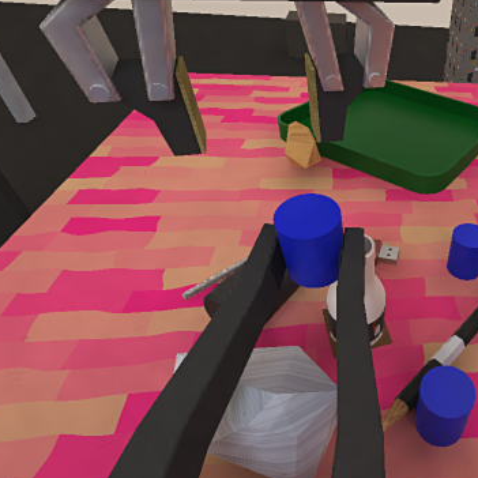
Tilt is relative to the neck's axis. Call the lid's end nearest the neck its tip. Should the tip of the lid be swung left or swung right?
It should be swung left.
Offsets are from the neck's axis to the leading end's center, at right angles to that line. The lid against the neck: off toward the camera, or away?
toward the camera
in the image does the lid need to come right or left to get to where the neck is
right
